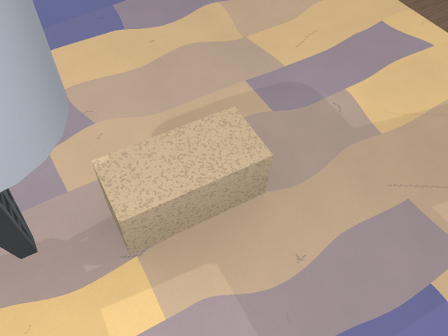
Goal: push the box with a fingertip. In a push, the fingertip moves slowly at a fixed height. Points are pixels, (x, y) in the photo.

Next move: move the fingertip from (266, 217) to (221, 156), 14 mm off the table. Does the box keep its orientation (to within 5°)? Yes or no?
No
